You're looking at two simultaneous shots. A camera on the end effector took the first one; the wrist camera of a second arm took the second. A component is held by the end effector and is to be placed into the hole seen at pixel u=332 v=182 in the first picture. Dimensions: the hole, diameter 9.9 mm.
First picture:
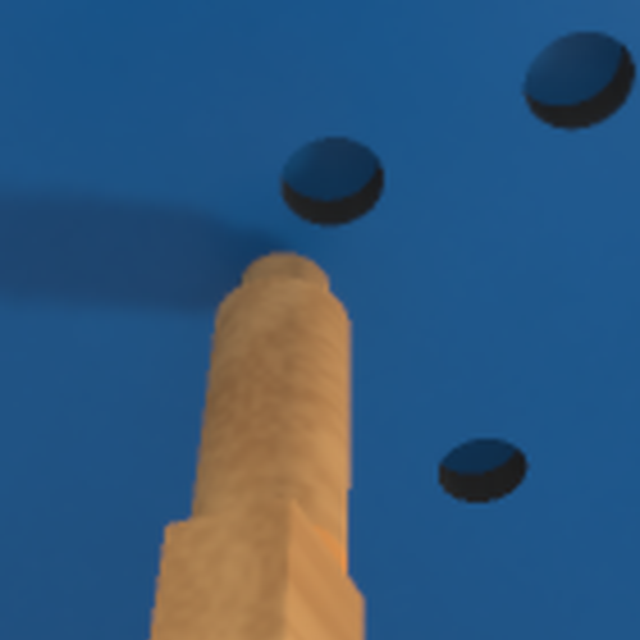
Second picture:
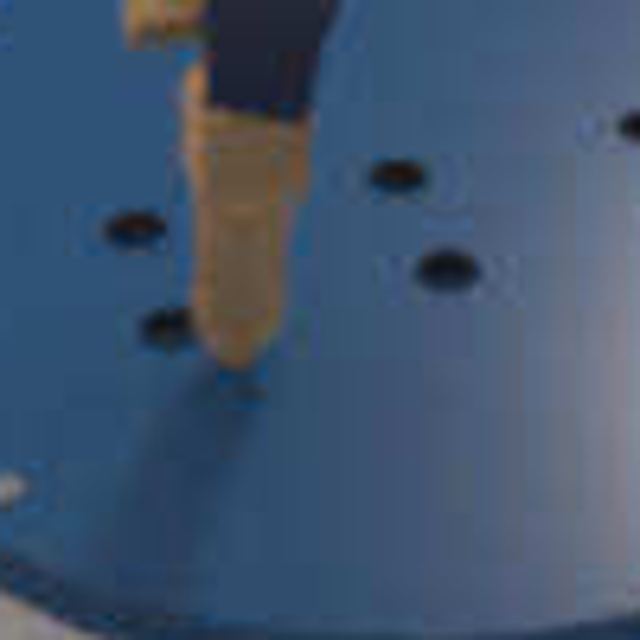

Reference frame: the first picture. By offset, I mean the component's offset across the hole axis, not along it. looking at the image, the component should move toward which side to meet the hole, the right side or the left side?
the right side

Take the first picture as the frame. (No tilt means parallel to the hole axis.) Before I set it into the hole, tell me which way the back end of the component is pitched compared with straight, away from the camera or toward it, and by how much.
Away from the camera by 6°

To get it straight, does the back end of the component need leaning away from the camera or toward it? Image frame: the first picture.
Toward the camera

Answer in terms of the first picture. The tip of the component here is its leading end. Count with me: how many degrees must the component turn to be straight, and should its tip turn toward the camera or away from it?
6 degrees, away from the camera.

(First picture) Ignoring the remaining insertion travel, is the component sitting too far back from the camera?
Yes.

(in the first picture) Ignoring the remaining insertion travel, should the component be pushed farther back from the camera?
No.

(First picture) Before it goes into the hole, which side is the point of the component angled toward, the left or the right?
It's angled toward the right.

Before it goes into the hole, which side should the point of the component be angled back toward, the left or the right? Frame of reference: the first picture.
It should be angled back toward the left.
